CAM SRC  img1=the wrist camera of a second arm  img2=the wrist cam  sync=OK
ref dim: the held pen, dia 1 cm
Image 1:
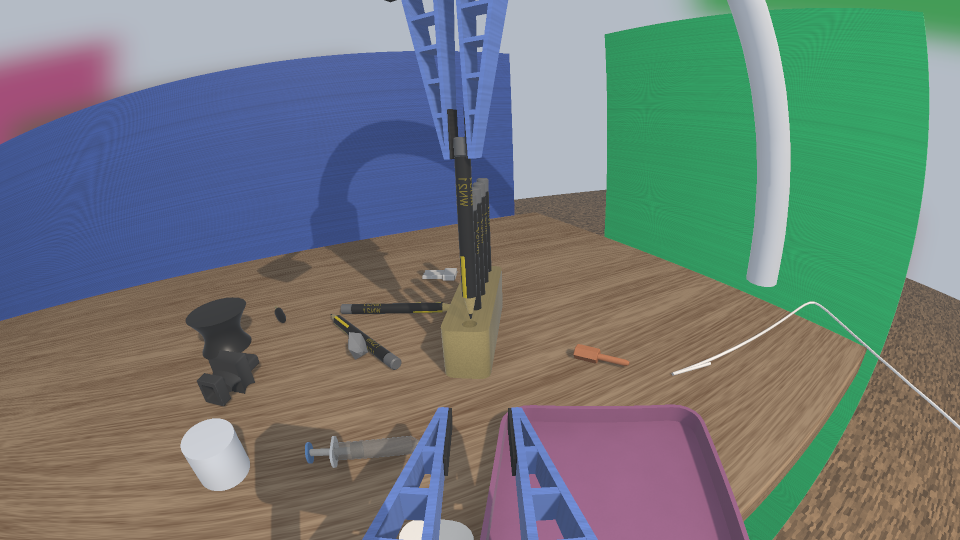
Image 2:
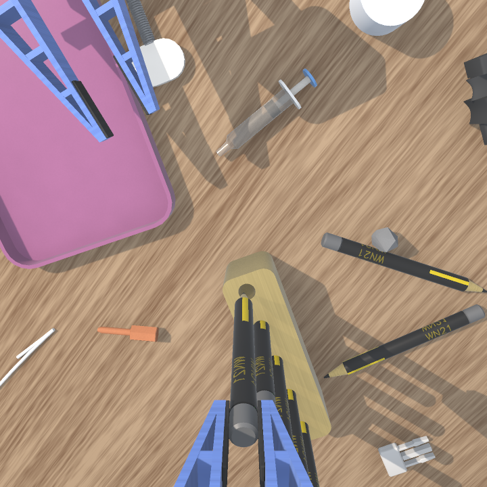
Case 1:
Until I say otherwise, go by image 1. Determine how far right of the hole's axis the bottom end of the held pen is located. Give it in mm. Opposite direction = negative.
1.1
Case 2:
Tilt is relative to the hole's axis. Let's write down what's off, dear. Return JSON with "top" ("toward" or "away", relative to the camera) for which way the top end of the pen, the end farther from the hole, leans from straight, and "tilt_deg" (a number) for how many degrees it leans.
{"top": "away", "tilt_deg": 2}
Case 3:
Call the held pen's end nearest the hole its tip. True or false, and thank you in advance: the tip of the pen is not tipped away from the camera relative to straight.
True
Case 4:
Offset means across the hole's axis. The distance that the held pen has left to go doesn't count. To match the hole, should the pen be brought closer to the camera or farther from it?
Farther
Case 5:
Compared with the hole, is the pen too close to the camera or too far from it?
Too close
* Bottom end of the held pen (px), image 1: [470, 318]
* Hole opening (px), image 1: [469, 323]
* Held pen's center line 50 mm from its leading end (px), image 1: [466, 246]
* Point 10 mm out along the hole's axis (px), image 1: [468, 310]
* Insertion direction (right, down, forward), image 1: [0.04, 0.93, 0.36]
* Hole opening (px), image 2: [246, 291]
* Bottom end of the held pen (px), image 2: [243, 293]
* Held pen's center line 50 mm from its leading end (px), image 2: [243, 335]
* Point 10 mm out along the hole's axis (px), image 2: [246, 298]
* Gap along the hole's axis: 5.0 mm
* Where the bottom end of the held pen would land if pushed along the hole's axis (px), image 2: [243, 290]
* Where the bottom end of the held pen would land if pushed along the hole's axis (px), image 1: [471, 325]
